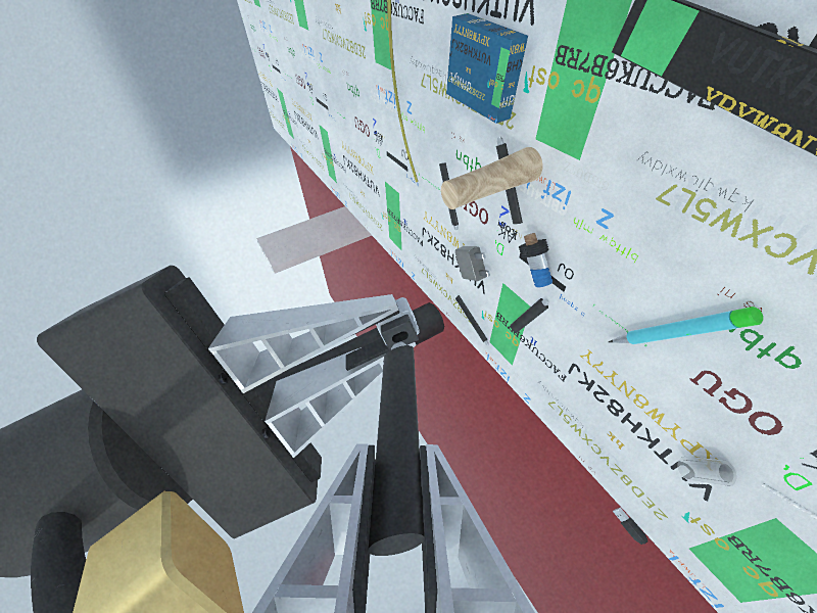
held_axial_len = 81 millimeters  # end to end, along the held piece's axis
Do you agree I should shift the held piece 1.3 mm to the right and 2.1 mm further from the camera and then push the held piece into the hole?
Not yet. Tilt the held piece's rear end 7° to the right, pivoting on its tip. Then make that move, and slide it straight in.
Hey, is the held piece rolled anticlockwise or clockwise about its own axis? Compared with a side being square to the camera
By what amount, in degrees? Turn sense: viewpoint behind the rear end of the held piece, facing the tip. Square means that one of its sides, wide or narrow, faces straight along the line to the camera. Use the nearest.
25° anticlockwise
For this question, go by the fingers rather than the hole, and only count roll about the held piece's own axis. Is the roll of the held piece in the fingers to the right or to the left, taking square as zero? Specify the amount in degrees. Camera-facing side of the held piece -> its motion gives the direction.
25° left
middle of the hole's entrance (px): (400, 337)
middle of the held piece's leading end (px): (398, 344)
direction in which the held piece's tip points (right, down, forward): [0.02, -0.41, 0.91]
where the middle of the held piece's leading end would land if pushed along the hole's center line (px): (396, 333)
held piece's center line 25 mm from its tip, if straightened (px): (406, 380)
